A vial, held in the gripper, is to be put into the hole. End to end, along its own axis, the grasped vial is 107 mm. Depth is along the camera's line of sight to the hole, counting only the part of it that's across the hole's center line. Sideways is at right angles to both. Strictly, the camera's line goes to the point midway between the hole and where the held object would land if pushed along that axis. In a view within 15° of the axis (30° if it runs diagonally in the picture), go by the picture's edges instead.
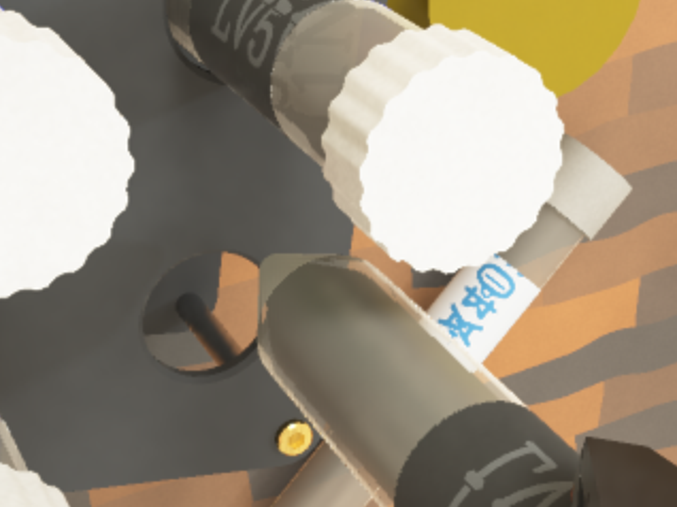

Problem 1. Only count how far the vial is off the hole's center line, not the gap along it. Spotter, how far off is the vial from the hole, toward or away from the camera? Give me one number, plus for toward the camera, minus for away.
+10 mm
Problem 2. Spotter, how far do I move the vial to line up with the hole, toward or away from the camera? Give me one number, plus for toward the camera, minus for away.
-10 mm
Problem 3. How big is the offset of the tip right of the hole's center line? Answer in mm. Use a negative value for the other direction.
11
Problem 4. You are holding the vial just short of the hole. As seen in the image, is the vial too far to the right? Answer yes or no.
Yes
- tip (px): (275, 269)
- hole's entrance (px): (211, 318)
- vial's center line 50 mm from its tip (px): (459, 464)
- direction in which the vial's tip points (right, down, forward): [-0.46, -0.47, 0.75]
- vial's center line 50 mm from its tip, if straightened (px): (459, 464)
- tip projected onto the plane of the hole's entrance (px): (228, 219)
